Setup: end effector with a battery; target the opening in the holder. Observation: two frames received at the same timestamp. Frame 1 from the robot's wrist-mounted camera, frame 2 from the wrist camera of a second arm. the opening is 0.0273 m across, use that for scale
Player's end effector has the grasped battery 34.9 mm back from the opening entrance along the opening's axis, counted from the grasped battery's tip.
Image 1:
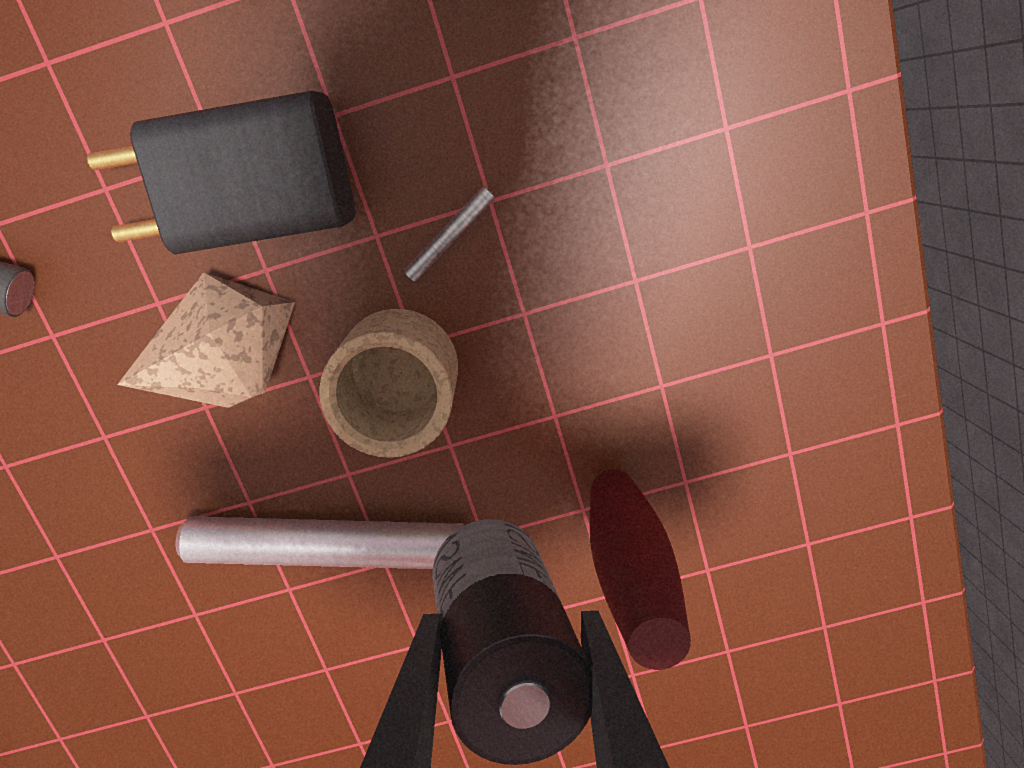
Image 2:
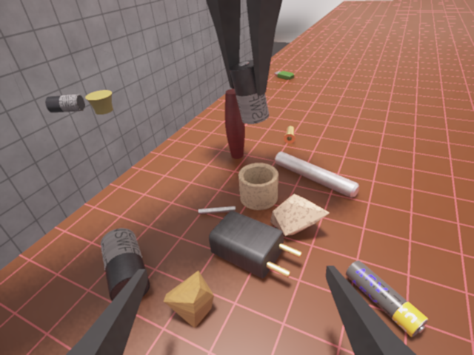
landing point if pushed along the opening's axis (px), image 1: (489, 501)
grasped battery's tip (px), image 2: (255, 118)
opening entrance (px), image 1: (385, 397)
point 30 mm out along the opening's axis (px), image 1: (366, 440)
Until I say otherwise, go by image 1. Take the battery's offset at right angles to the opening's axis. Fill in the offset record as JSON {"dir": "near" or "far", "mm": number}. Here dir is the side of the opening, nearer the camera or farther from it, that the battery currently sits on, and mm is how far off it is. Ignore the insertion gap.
{"dir": "far", "mm": 24.8}
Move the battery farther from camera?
No
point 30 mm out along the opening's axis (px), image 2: (257, 145)
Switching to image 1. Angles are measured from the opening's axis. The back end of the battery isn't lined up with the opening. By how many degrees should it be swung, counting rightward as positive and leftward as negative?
-7°
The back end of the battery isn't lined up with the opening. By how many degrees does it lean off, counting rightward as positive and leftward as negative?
+7°
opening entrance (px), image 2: (258, 173)
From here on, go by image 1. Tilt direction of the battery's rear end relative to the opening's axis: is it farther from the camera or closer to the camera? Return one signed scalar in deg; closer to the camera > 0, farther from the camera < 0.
7
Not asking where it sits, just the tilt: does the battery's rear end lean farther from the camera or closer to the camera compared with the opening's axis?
closer
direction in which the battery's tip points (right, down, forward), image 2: [0.24, 0.80, 0.55]
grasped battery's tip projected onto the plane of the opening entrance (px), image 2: (256, 149)
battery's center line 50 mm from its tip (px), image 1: (524, 702)
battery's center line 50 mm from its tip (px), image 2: (244, 64)
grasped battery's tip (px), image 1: (487, 569)
